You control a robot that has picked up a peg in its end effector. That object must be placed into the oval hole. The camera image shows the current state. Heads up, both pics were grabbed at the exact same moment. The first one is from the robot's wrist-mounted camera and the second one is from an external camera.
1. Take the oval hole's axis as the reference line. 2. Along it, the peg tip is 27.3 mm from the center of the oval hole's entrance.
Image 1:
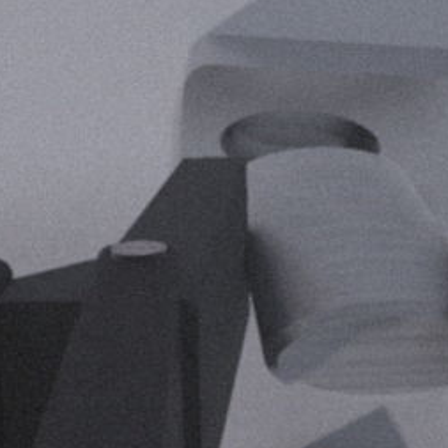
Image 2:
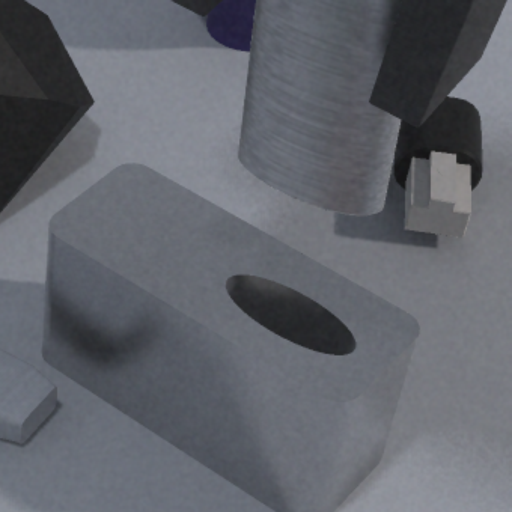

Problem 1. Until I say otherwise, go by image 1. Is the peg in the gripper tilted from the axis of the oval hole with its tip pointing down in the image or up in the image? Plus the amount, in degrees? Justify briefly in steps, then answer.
Tip at (317, 181)
50 mm back along its center line: (371, 308)
If it were straight, that would be at (345, 297)
The difference has a component of 12.3 px down in the image
At about 9.28 px/mm, that's 12.3 / 9.28 = 1.3 mm
Its back end leans asin(1.3 / 50) = 1° that way, so its tip points up in the image
Final answer: Up, 1 degree
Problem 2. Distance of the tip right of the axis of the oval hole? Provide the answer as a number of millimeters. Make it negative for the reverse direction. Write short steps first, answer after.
Tip at (317, 181), oval hole at (300, 144)
Gap along the axis ≈ 27.3 mm
Pushed straight in, it lands at (306, 139)
Its miss has a component of 6.5 px right
Scale that way ≈ 6.55 px/mm
Offset = 6.5 / 6.55 = 1.0 mm
Final answer: 1.0
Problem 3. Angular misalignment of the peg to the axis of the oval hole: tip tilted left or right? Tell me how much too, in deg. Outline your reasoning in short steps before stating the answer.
Tip at (317, 181)
50 mm back along its center line: (371, 308)
If it were straight, that would be at (345, 297)
The difference has a component of 25.8 px right
At about 9.66 px/mm, that's 25.8 / 9.66 = 2.7 mm
Its back end leans asin(2.7 / 50) = 3° that way, so its tip points left
Final answer: Left, 3 degrees
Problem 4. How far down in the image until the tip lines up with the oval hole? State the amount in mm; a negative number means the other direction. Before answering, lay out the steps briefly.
Tip at (317, 181), oval hole at (300, 144)
Gap along the axis ≈ 27.3 mm
Pushed straight in, it lands at (306, 139)
Its miss has a component of 5.2 px up in the image
Scale that way ≈ 6.4 px/mm
Offset = 5.2 / 6.4 = 0.8 mm
Final answer: 0.8
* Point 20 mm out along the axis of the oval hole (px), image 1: (307, 175)
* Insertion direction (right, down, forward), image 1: [-0.08, -0.19, 0.98]
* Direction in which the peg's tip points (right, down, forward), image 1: [-0.14, -0.21, 0.97]
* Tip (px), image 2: (308, 186)
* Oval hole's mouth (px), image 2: (289, 314)
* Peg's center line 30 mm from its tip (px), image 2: (335, 12)
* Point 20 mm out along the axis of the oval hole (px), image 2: (309, 222)
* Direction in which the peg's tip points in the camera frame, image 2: [-0.01, 0.72, 0.69]
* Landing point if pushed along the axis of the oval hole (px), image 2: (281, 314)
